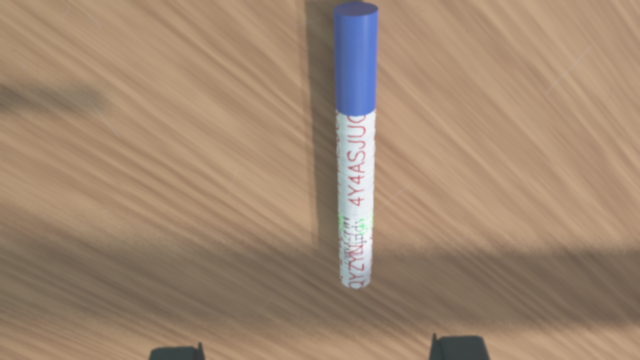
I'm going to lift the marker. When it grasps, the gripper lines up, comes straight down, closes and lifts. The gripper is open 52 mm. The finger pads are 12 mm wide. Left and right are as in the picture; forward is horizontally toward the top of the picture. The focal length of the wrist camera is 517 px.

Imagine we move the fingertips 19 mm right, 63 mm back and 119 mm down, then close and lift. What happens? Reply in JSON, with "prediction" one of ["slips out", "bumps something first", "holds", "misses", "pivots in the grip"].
{"prediction": "holds"}
